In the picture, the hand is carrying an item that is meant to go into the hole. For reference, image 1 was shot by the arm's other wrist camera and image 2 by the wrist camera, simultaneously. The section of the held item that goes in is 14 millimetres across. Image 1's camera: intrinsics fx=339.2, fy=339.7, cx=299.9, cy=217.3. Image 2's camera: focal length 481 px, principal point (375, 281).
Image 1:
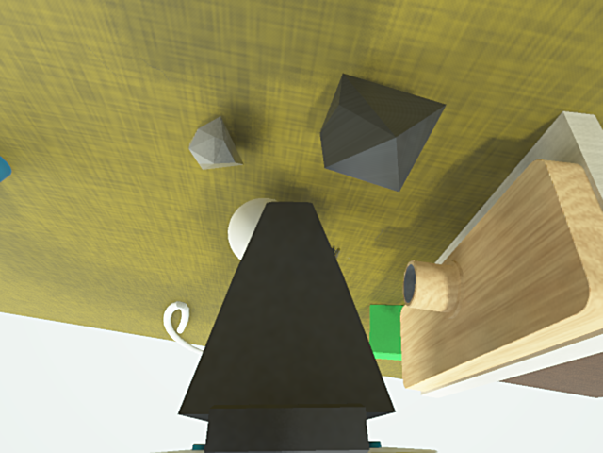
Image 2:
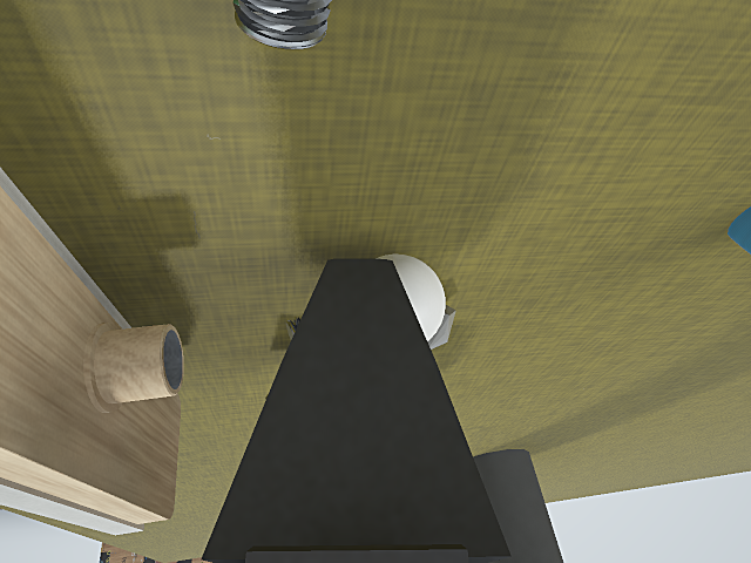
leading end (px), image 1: (333, 264)
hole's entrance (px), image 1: (409, 283)
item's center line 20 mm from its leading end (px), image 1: (287, 243)
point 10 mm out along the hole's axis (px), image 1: (383, 279)
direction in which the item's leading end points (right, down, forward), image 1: [0.90, 0.39, -0.19]
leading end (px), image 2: (294, 344)
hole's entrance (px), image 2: (173, 359)
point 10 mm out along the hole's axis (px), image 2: (214, 354)
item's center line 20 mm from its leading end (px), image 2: (361, 317)
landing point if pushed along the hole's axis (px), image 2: (178, 358)
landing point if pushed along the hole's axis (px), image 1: (411, 275)
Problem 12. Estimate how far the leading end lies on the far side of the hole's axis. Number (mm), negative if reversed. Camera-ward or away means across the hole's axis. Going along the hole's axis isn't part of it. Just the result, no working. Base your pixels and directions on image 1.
-2.5
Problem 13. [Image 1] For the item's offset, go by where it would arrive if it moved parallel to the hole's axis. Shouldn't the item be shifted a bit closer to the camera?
No
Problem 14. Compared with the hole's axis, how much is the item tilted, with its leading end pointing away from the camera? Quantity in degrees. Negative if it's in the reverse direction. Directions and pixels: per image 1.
-7
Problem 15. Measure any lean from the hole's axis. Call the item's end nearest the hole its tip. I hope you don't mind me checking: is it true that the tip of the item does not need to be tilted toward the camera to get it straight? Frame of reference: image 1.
Yes
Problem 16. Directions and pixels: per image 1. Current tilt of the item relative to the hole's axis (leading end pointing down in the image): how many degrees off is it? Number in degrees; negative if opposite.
17
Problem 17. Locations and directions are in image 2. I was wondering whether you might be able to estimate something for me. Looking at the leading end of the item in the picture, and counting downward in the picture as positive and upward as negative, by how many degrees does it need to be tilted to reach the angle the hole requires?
-16°
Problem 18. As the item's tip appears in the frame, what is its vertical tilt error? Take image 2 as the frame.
Tip tilted down
